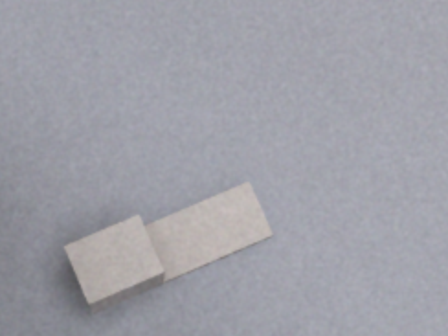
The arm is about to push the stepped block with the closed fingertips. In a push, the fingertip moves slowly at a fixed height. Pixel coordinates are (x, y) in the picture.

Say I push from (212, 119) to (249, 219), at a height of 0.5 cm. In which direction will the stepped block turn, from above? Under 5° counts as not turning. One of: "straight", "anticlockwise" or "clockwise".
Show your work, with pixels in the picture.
In the picture, it goes mostly down.
The center of mass is at (137, 258).
The push's line passes right of the center of mass.
Pushing down, right of the center of mass, turns it clockwise.
Answer: clockwise
